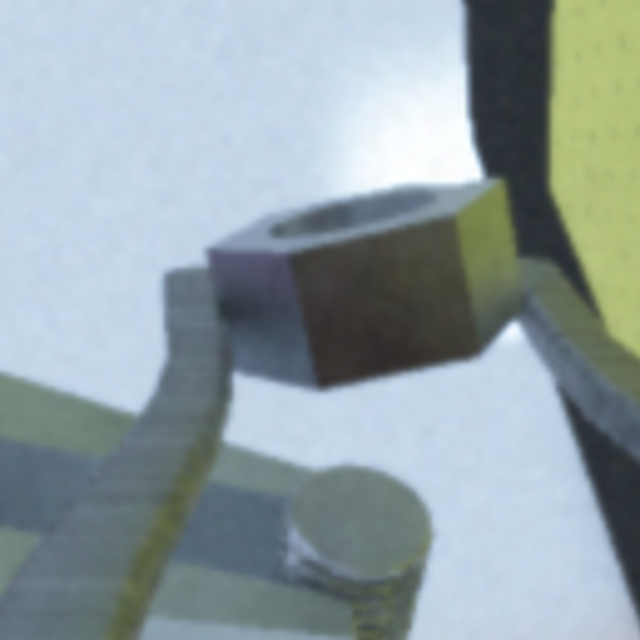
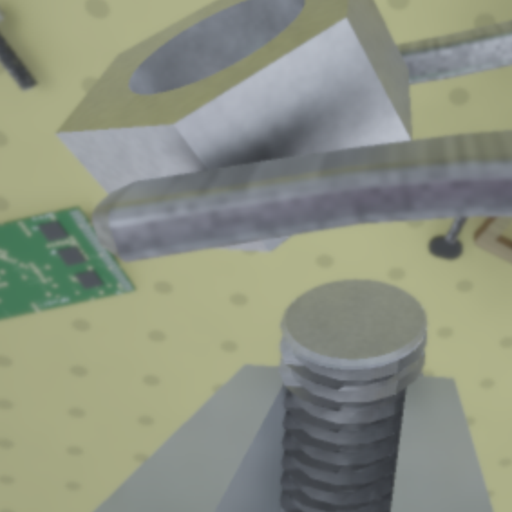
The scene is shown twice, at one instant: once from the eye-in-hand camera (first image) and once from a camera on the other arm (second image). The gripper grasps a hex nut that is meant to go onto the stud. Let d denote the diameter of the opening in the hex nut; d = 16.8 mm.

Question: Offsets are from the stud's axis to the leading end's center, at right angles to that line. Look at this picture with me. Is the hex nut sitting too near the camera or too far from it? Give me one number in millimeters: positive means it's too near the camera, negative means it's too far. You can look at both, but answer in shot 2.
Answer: -2 mm
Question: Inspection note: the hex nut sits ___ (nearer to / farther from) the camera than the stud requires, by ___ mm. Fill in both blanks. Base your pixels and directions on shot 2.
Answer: Farther from, 2 mm
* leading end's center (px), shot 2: (293, 151)
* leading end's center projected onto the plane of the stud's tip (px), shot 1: (356, 464)
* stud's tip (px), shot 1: (359, 515)
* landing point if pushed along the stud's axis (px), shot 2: (287, 308)
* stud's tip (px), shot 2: (356, 315)
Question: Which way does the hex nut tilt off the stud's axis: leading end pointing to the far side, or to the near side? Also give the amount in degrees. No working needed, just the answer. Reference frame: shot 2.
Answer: far side, 12°
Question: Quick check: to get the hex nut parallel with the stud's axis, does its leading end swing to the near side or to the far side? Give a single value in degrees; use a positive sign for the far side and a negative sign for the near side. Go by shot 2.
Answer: -12
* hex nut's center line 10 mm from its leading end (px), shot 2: (240, 70)
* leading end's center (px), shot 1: (377, 343)
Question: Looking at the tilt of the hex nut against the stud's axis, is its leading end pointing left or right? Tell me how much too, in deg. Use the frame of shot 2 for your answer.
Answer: right, 29°
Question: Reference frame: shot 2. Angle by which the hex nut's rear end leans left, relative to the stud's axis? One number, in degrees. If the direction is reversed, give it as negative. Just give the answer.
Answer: 29
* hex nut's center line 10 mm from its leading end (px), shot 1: (357, 248)
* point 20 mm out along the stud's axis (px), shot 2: (368, 141)
